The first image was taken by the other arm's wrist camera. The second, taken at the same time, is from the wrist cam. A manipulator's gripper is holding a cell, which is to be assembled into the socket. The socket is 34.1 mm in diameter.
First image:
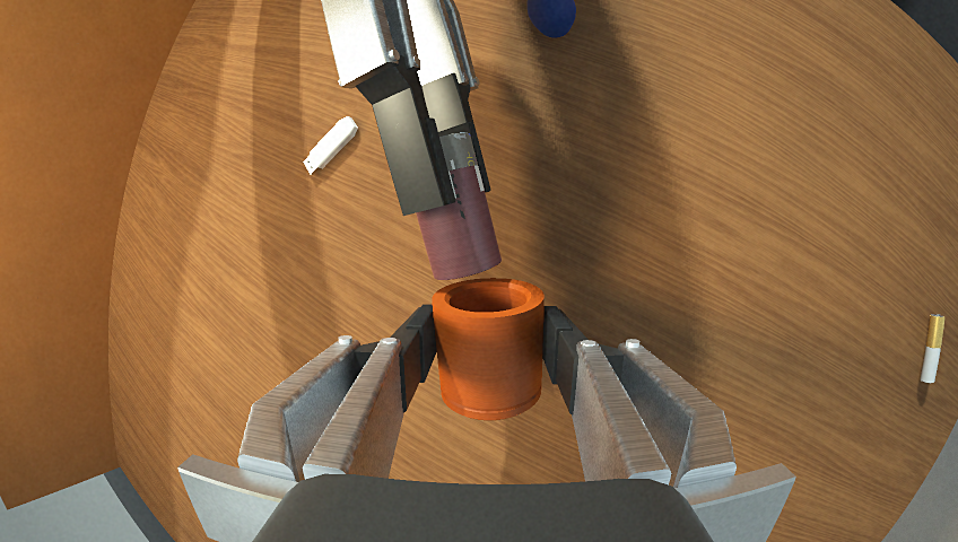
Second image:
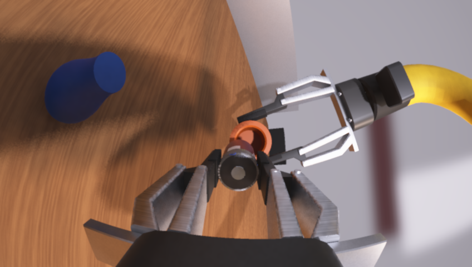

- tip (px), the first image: (467, 268)
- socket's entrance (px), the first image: (487, 295)
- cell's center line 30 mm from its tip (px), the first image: (451, 207)
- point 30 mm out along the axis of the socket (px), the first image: (485, 227)
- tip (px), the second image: (239, 154)
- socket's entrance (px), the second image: (250, 141)
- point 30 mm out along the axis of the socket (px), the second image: (251, 140)
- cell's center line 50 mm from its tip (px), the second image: (238, 168)
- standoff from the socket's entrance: 7 mm
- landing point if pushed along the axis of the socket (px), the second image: (239, 153)
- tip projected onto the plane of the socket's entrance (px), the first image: (468, 283)
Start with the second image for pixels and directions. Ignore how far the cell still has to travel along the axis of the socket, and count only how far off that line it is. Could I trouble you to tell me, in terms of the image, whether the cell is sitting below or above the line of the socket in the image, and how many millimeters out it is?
Below, 14 mm
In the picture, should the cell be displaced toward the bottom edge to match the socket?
No
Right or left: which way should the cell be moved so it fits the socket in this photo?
right
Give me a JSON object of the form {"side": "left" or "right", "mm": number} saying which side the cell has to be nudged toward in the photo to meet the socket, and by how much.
{"side": "right", "mm": 13}
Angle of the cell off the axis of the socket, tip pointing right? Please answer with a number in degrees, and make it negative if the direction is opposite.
0
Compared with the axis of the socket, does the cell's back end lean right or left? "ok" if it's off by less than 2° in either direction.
ok
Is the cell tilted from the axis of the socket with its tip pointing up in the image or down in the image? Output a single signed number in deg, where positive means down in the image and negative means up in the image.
-12
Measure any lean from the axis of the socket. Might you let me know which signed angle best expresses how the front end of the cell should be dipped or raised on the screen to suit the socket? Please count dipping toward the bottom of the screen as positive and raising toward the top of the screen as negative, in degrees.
+12°
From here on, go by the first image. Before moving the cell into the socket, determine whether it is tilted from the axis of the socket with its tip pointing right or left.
right
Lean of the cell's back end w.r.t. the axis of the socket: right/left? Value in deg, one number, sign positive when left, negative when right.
12
